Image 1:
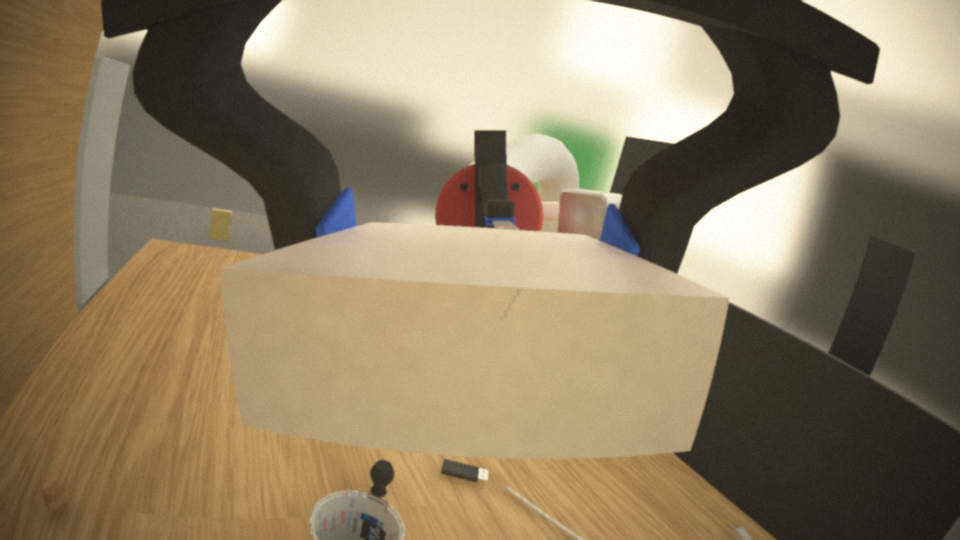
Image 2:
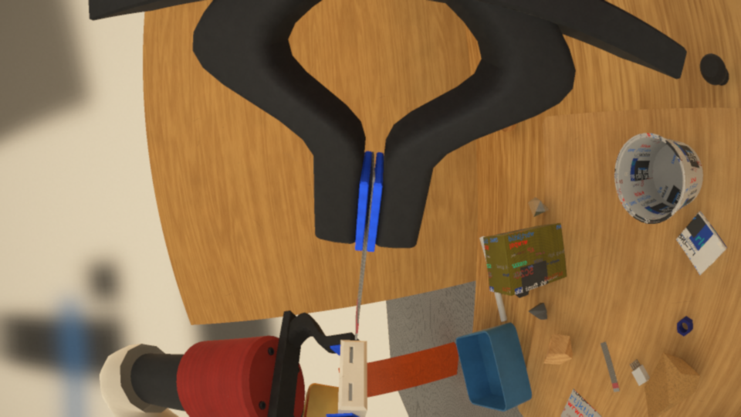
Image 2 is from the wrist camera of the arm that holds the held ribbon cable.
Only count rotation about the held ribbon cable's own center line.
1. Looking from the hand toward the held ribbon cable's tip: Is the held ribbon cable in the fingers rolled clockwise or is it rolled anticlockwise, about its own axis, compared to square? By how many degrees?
Anticlockwise, 4°
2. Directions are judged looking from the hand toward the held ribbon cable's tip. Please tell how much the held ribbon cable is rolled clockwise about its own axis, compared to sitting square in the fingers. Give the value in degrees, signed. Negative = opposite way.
-4
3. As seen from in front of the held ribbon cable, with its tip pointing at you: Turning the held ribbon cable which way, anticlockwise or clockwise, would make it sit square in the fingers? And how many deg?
Anticlockwise, 4°
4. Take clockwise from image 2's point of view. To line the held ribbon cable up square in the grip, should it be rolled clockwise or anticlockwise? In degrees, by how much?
Clockwise, 4°
